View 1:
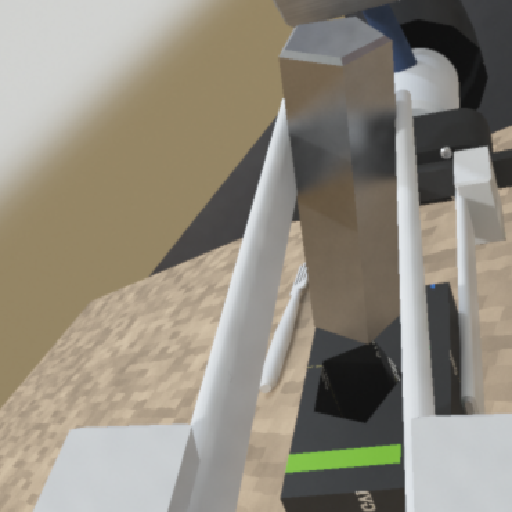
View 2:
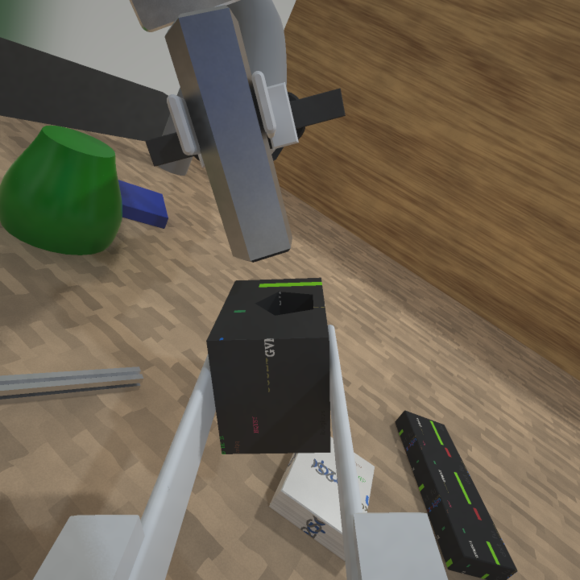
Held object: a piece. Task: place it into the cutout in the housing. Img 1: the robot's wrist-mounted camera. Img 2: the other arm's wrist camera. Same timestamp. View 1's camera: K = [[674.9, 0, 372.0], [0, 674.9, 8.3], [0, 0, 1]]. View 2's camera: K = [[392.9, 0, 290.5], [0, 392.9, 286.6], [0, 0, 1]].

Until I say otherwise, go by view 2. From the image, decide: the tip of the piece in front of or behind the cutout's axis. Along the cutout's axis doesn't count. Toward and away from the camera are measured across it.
In front
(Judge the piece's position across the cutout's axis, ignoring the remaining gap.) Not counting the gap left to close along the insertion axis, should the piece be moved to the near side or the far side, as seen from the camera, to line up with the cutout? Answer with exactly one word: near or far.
far
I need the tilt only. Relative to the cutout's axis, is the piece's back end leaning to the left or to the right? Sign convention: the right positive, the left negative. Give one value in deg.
-11.3
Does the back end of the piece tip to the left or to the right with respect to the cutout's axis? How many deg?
Left, 11.3°
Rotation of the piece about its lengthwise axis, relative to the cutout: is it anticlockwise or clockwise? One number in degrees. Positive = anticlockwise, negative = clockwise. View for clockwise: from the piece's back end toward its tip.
-1.2
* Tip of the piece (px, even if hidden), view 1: [359, 308]
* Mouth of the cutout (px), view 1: [355, 381]
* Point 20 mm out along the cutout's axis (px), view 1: [334, 323]
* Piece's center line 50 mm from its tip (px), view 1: [342, 136]
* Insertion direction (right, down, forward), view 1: [0.26, 0.90, 0.35]
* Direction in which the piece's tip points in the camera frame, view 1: [0.07, 0.93, 0.37]
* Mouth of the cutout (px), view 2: [287, 302]
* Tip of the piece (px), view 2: [265, 251]
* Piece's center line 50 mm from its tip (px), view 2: [225, 106]
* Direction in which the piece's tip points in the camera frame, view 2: [0.24, 0.91, 0.34]
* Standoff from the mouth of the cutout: 21.4 mm
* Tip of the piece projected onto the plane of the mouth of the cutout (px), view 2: [269, 305]
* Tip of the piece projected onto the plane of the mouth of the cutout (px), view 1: [381, 369]
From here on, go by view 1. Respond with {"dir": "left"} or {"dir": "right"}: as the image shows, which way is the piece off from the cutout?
{"dir": "right"}
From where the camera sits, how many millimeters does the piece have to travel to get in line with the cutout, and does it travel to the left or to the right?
7.1 mm, to the left
